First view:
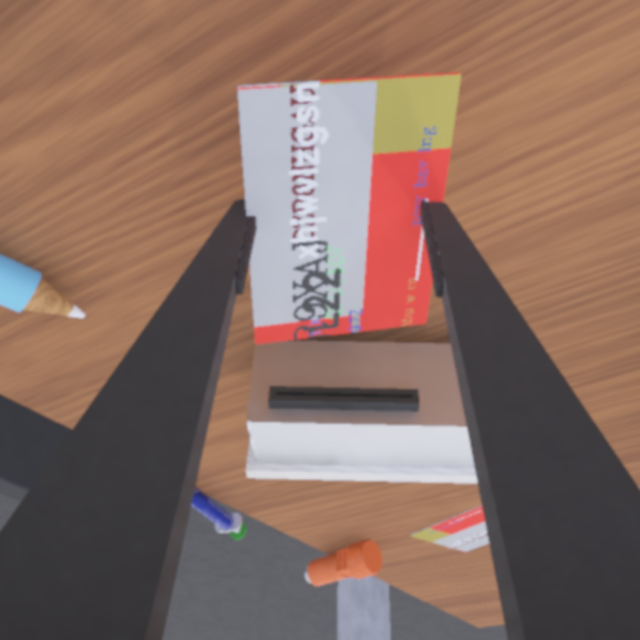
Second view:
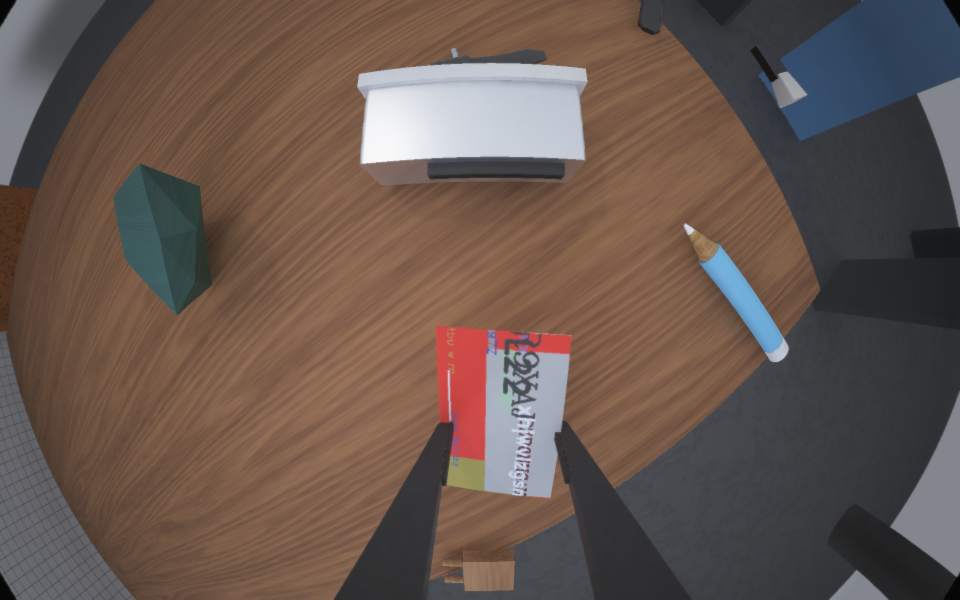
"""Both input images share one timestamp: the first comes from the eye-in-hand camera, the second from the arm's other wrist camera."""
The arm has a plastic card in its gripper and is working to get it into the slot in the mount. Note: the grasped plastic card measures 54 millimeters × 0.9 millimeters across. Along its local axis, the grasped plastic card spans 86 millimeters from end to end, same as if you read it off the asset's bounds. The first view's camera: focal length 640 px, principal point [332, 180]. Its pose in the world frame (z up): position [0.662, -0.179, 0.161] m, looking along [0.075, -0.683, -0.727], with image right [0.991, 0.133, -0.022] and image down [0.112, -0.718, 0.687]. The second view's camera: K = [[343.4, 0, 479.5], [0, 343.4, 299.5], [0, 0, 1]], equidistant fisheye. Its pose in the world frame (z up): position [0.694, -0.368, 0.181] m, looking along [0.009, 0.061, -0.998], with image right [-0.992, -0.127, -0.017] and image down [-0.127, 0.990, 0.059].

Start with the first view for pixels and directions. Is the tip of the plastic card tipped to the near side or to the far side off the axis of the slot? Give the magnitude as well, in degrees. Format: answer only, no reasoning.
10 degrees to the near side

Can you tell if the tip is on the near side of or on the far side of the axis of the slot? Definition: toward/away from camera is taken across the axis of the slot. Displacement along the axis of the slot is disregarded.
Near side

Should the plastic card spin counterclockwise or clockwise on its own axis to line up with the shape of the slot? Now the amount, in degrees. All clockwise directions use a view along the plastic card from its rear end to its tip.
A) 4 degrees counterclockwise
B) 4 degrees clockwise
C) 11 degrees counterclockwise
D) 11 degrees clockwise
D

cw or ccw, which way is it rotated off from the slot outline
ccw

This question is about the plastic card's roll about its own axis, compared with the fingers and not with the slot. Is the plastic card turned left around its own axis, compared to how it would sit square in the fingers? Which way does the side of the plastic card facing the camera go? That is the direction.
No

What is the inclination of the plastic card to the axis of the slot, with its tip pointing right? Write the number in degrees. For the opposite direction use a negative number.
-1
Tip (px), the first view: [342, 332]
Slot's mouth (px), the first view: [343, 394]
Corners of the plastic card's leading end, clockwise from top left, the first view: [259, 341], [421, 322], [421, 324], [260, 344]
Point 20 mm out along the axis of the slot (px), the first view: [344, 368]
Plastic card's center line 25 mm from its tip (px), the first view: [344, 272]
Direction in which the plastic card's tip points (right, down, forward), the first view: [-0.02, 0.83, 0.56]
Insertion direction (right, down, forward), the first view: [0.00, 0.73, 0.69]
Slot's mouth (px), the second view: [496, 176]
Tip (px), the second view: [502, 330]
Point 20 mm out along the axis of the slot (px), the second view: [497, 220]
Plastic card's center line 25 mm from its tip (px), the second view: [500, 387]
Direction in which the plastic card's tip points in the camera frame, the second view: [0.01, -0.97, -0.22]
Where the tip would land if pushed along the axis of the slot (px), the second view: [500, 165]
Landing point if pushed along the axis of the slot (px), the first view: [340, 429]

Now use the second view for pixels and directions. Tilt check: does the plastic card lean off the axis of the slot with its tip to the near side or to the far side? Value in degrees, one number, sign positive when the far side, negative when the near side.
-10

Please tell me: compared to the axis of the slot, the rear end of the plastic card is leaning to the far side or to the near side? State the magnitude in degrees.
10 degrees to the far side
